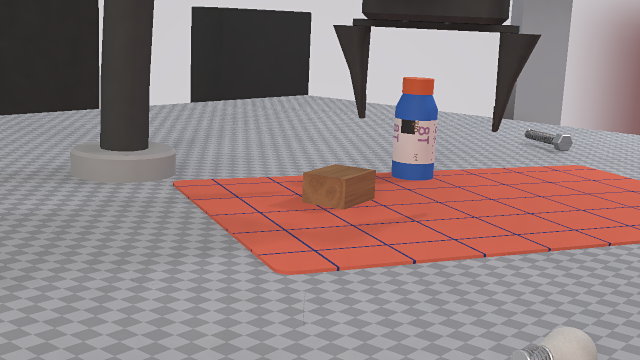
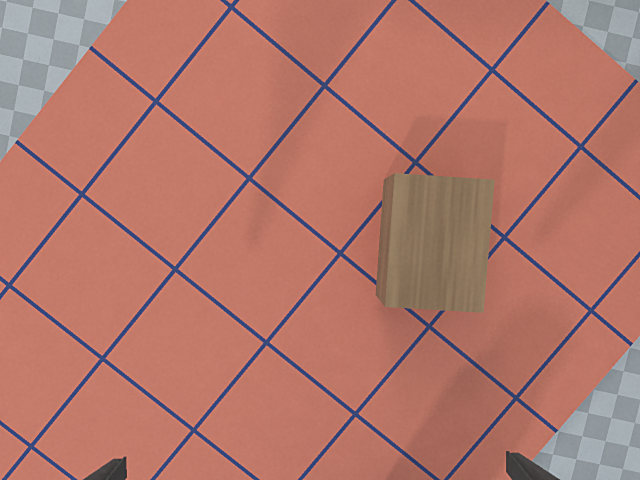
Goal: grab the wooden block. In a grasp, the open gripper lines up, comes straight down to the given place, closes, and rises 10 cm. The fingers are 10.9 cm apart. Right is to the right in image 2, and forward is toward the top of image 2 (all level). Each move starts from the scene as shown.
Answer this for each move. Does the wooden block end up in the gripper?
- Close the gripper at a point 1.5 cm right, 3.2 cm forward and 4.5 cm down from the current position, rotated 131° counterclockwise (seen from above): No
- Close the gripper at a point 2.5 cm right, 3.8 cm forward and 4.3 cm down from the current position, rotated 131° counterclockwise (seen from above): No
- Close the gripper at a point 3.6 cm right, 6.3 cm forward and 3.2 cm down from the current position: No
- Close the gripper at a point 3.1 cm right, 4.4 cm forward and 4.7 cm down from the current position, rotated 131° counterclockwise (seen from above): No
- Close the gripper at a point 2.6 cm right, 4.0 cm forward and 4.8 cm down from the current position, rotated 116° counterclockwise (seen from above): No
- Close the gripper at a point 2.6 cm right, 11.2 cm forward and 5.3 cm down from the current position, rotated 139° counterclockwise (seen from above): No
